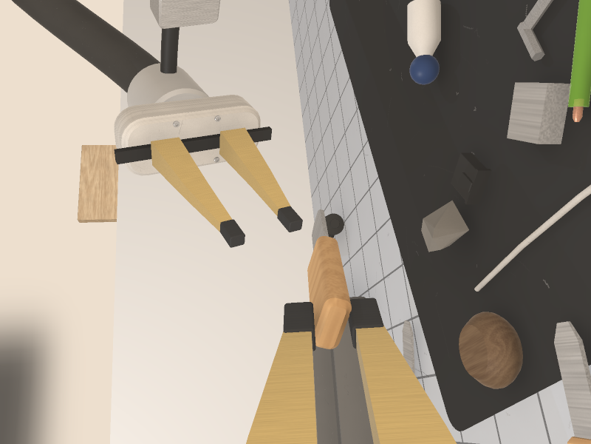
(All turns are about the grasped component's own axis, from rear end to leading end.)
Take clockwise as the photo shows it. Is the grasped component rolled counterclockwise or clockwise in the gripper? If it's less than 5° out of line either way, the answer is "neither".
clockwise
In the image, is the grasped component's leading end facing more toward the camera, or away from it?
away
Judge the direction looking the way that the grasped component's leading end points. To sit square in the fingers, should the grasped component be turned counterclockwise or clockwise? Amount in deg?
20° counterclockwise
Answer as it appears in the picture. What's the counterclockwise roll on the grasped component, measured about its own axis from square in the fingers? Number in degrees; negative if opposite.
-20
